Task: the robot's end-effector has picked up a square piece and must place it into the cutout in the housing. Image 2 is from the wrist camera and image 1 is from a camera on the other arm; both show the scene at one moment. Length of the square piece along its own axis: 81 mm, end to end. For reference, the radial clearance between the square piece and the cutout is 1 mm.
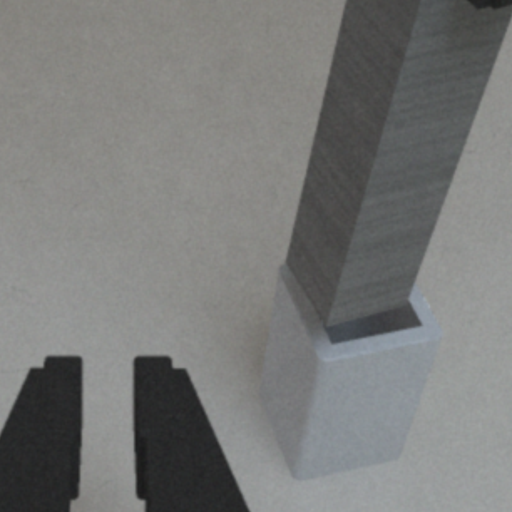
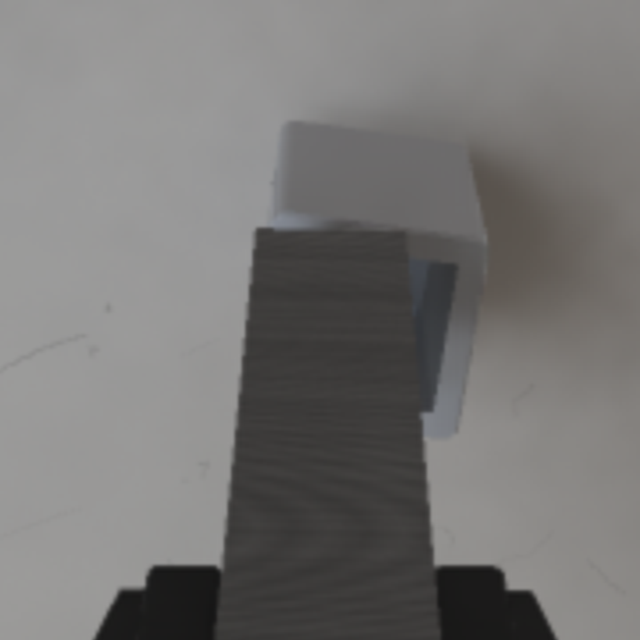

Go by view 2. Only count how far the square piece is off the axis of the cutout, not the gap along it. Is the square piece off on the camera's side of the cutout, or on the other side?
the camera's side

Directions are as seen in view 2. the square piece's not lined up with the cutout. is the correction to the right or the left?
to the right

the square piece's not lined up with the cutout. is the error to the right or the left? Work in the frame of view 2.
to the left

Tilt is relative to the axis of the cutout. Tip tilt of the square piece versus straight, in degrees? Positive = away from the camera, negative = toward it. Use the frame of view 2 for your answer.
-3°

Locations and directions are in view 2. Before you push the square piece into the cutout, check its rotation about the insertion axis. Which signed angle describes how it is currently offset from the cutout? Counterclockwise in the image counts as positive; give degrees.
+7°
